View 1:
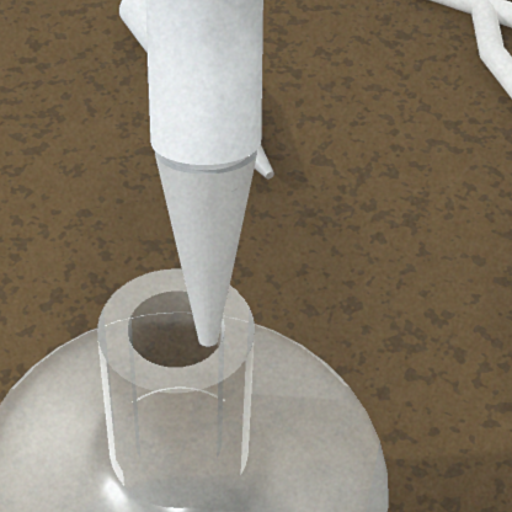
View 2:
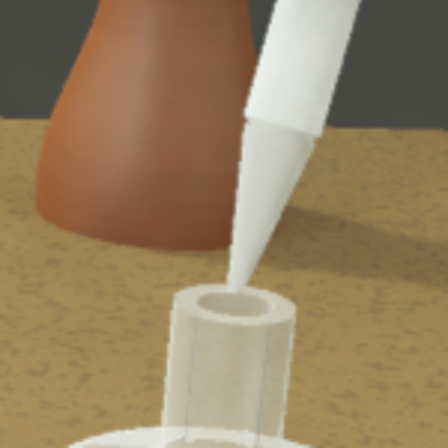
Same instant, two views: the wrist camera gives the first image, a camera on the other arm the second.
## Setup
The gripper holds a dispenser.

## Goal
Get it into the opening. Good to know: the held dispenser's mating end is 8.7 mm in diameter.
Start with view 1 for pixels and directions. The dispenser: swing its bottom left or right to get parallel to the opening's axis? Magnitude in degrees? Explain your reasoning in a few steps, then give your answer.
Bottom at (208, 340)
30 mm back along its center line: (204, 34)
If it were straight, that would be at (209, 92)
The difference has a component of 3.2 px left
At about 12.97 px/mm, that's 3.2 / 12.97 = 0.2 mm
Its tail end leans asin(0.2 / 30) = 0° that way
Answer: 0 degrees
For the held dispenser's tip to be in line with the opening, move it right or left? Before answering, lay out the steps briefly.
Bottom at (208, 340), opening at (176, 328)
Gap along the axis ≈ 3.0 mm
Pushed straight in, it lands at (208, 360)
Its miss has a component of 31.8 px right
Scale that way ≈ 10.47 px/mm
Offset = 31.8 / 10.47 = 3.0 mm
Answer: Left
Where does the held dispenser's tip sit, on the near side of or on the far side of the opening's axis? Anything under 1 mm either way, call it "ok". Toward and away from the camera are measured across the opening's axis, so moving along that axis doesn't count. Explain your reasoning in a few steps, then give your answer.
View 1: bottom at (208, 340), opening at (176, 328)
View 2: bottom at (234, 292), opening at (235, 304)
Let g be the gap along the axis, d the offset away from view 1's camera, and s the offset to the right in view 1
s ≈ 3.0 mm
In view 1 it looks -1.2 mm out along the axis: 0.62 g + 0.79 d - 0.02 s = -1.2
In view 2 it looks 1.3 mm out along the axis: 0.95 g + 0.24 d - 0.2 s = 1.3
Solving: g = 2.9 mm, d = -3.8 mm
Answer: Near side
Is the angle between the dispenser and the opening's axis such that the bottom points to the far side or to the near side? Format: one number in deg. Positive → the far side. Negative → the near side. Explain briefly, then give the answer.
Bottom at (208, 340)
30 mm back along its center line: (204, 34)
If it were straight, that would be at (209, 92)
The difference has a component of 70.0 px to the far side
At about 8.2 px/mm, that's 70.0 / 8.2 = 8.5 mm
Its tail end leans asin(8.5 / 30) = 16° that way, so its bottom points to the near side
Answer: -16
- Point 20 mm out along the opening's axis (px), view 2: (251, 145)
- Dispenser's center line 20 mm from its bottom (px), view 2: (280, 130)
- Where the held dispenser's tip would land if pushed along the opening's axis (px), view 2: (231, 316)
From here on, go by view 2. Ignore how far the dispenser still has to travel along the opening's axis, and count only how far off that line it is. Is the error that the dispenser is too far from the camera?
No
